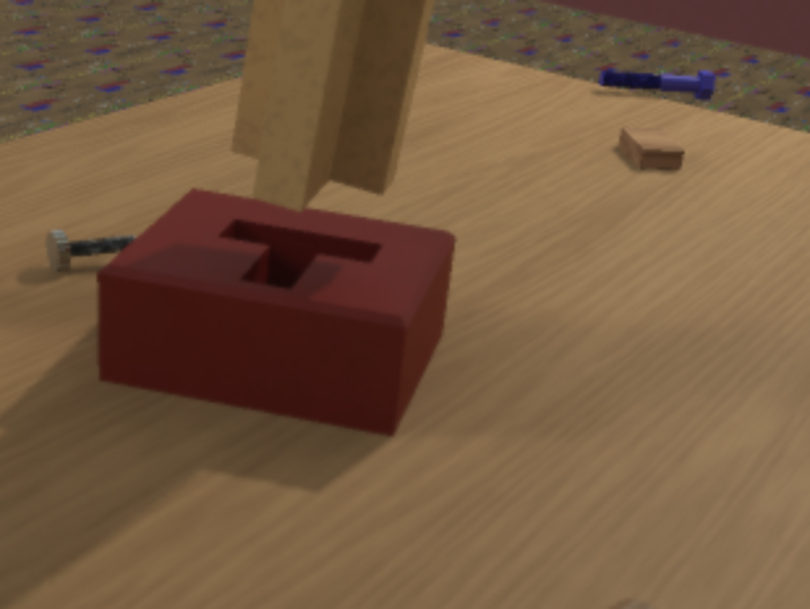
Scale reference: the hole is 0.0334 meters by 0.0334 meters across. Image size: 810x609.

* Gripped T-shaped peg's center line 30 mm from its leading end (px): [328, 25]
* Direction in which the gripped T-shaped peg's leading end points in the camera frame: [-0.20, 0.78, 0.59]
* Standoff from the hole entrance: 15.9 mm
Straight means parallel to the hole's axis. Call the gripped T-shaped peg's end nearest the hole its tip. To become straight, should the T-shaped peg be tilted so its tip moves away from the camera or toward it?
It should be tilted so its tip moves toward the camera.
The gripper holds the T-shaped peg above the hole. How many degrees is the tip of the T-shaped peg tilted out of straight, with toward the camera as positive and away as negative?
-2°
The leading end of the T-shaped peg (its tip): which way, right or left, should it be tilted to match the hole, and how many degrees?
Right, 6°
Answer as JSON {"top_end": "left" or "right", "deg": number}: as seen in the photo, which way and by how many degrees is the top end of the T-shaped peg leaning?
{"top_end": "right", "deg": 6}
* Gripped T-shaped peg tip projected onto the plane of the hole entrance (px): [294, 257]
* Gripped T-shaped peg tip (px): [299, 180]
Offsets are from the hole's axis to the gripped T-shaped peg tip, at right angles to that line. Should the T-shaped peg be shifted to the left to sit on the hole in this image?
Yes
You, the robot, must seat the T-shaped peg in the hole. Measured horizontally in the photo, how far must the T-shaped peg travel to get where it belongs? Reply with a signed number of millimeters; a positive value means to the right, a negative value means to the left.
-1.3 mm
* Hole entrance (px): [287, 257]
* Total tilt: 7°
